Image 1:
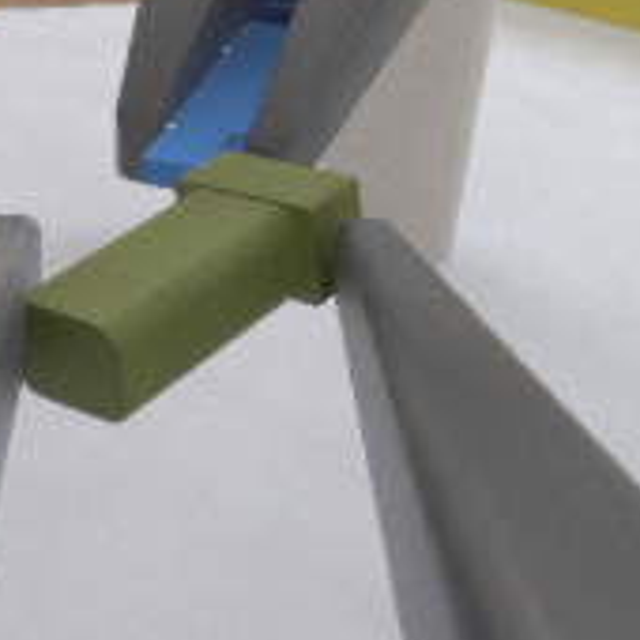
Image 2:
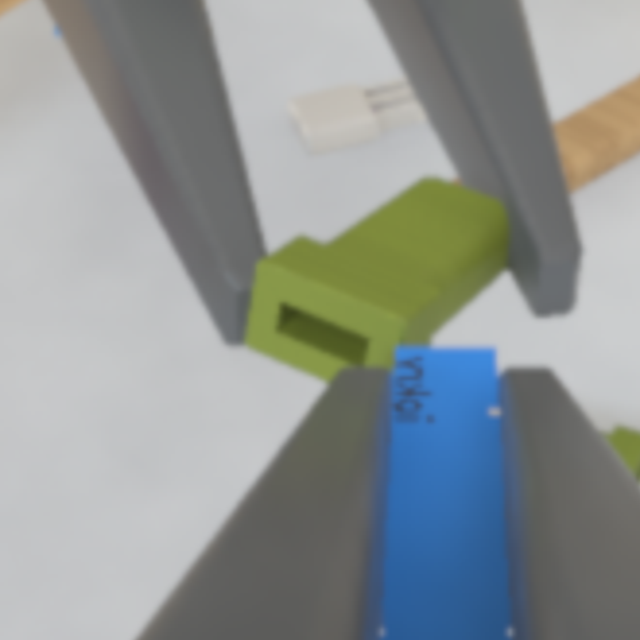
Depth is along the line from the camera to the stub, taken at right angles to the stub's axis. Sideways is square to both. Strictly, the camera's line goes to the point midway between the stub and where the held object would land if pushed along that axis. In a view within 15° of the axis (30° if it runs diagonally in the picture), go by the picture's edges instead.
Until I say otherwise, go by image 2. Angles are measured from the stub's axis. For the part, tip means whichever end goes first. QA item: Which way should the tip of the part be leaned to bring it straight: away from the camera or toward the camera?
The tip should be leaned 7° away from the camera.

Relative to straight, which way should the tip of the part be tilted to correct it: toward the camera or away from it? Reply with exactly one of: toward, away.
away

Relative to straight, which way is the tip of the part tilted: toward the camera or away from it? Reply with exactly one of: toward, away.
toward

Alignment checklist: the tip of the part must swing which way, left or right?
right

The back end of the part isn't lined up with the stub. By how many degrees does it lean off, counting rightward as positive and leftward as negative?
+26°

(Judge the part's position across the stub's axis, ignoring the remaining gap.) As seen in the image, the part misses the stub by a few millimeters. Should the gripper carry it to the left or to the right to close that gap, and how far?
To the right, 12.9 mm

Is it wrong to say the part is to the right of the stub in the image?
Yes

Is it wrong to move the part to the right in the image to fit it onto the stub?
No
